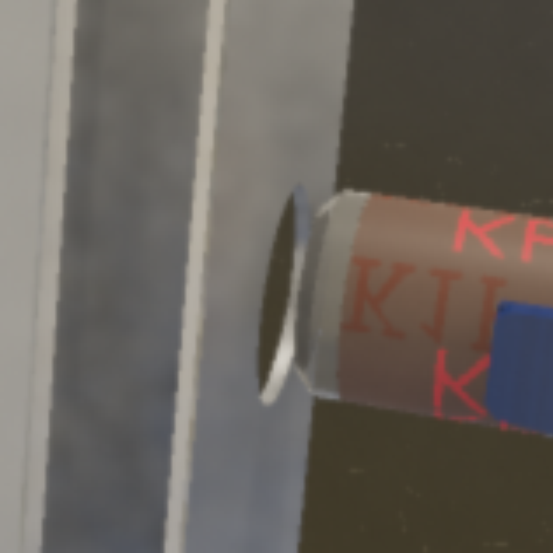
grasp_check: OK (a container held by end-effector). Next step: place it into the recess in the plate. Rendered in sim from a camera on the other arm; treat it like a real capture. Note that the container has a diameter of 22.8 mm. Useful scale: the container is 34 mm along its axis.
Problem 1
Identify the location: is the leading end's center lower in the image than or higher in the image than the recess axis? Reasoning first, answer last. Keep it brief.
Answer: Leading end at x=313, y=290, recess at x=285, y=294
Gap along the axis ≈ 3.1 mm
Pushed straight in, it lands at x=286, y=285
Its miss has a component of 8.7 px toward the top of the picture
Scale that way ≈ 9.01 px/mm
Offset = 8.7 / 9.01 = 1.0 mm
Answer: Higher
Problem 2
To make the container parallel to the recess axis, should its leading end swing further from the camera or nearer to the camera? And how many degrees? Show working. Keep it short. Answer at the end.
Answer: If it were straight, the container would be seen about 81° from end-on
It's seen about 81° from end-on
Its back end leans 81 - 81 = 0°
Answer: 0 degrees
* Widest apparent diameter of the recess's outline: 223 px
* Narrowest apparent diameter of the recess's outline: 40 px
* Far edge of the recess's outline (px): x=303, y=297
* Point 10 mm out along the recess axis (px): x=373, y=308
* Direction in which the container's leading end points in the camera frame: [-0.97, -0.13, 0.21]
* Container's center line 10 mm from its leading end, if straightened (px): x=402, y=303
